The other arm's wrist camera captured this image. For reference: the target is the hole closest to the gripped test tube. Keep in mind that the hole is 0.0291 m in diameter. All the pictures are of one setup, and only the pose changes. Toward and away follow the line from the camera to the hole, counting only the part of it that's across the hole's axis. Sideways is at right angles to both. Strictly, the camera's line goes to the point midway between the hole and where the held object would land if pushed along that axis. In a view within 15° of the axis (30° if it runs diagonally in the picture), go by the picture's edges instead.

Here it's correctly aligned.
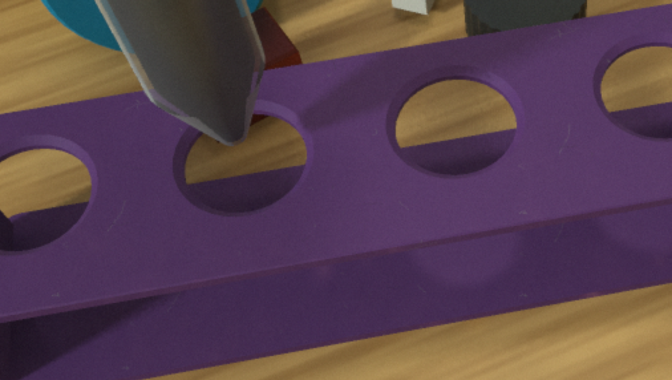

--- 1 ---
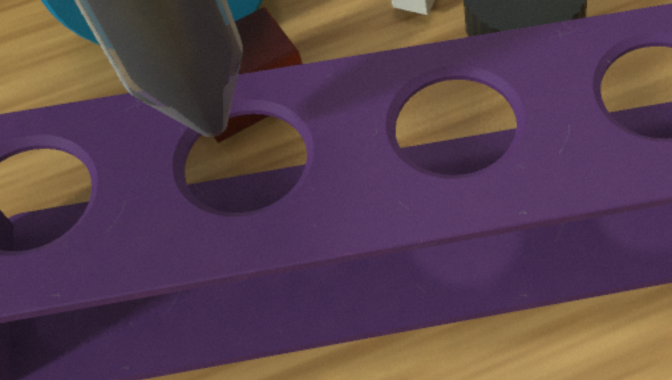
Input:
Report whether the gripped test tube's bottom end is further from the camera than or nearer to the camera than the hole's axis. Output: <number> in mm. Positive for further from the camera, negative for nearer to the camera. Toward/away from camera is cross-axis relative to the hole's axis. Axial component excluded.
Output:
2.5
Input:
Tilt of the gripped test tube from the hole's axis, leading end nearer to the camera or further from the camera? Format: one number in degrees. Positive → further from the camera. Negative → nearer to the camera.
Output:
0
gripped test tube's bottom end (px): (212, 125)
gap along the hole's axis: 10.9 mm

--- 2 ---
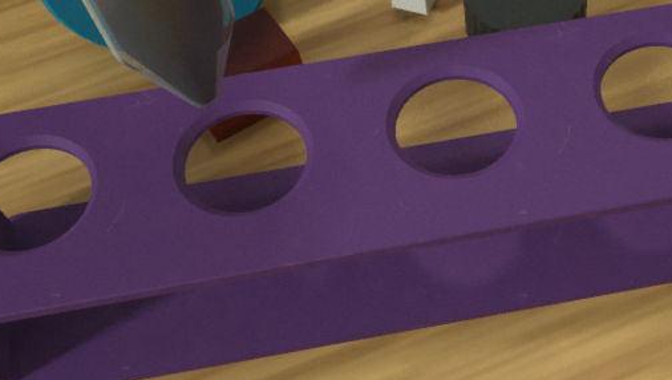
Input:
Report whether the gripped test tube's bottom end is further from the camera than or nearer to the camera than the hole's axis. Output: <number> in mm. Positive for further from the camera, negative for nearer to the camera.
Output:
5.0
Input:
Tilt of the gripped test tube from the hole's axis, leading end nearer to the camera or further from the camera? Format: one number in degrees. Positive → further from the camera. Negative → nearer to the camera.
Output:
0
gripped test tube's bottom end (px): (204, 96)
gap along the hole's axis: 17.6 mm

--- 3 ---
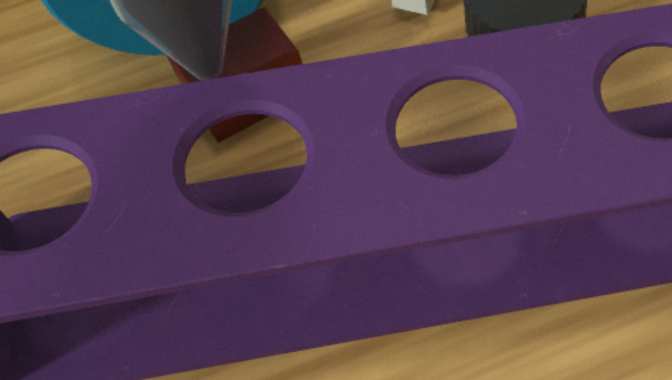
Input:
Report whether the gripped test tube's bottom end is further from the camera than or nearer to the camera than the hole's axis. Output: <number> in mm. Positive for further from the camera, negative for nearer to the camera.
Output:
16.6
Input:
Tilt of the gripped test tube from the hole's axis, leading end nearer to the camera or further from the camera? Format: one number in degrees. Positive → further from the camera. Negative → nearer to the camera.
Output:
-6
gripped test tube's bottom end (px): (208, 70)
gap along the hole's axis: 12.2 mm

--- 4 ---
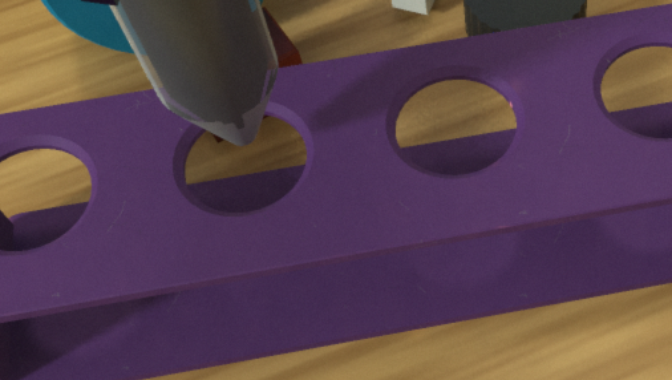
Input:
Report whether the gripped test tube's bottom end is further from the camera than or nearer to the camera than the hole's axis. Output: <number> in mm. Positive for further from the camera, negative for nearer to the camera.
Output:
-1.2
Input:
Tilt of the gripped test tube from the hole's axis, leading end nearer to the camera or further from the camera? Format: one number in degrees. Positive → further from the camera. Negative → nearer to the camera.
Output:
3
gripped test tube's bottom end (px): (242, 134)
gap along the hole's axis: 8.9 mm
